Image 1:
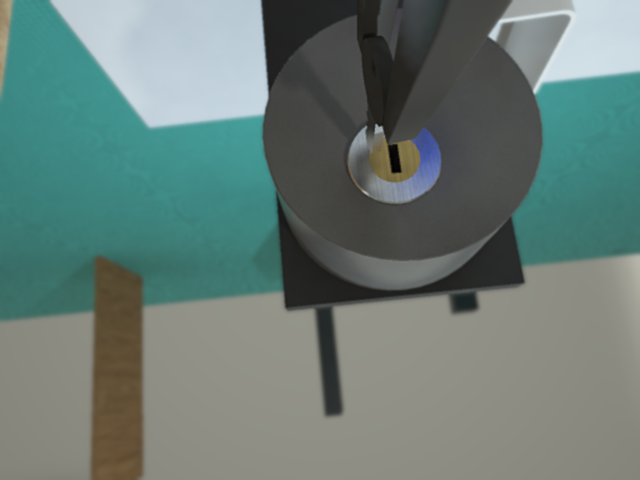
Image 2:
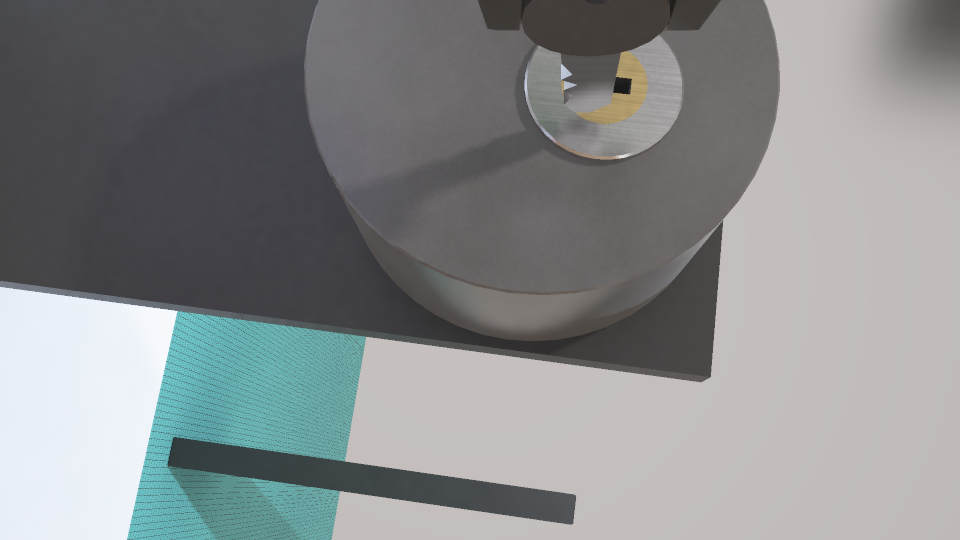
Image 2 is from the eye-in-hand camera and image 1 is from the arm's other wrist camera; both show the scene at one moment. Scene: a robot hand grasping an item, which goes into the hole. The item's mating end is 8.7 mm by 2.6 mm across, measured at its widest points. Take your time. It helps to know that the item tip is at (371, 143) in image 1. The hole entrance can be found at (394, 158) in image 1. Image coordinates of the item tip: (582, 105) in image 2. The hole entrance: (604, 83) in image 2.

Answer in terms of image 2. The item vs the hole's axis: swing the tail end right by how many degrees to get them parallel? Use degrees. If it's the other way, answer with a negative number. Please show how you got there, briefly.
Leading end at (582, 105)
30 mm back along its center line: (595, 6)
If it were straight, that would be at (602, 10)
The difference has a component of 8.1 px left
At about 7.58 px/mm, that's 8.1 / 7.58 = 1.1 mm
Its tail end leans asin(1.1 / 30) = 2° that way, so its leading end points right
Answer: 2

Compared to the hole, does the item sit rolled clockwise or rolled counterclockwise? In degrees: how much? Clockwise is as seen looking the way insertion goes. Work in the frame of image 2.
7° counterclockwise

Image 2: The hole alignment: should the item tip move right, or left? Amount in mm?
2.8 mm right

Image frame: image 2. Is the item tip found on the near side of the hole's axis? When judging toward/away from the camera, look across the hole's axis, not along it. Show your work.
Image 2: leading end at (582, 105), hole at (604, 83)
Image 1: leading end at (371, 143), hole at (394, 158)
Let g be the gap along the axis, d the offset away from image 2's camera, and s the offset to the right in image 2
s ≈ -2.8 mm
In image 2 it looks -4.2 mm out along the axis: 0.44 g + 0.9 d + 0.02 s = -4.2
In image 1 it looks -7.1 mm across the axis (right is positive): 0.98 d + 0.22 s = -7.1
Solving: g = 4.1 mm, d = -6.6 mm
Answer: yes
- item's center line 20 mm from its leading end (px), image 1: (376, 105)
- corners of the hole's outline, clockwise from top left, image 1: (387, 144), (397, 143), (401, 172), (391, 173)
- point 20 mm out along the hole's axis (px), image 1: (401, 125)
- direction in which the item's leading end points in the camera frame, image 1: [0.04, 0.30, 0.95]
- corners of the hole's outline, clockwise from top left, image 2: (578, 72), (631, 78), (630, 94), (576, 88)
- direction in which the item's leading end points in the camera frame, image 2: [0.05, 0.26, 0.96]
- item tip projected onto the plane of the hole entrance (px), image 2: (579, 115)
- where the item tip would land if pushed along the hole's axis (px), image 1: (371, 150)

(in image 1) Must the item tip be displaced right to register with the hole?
yes
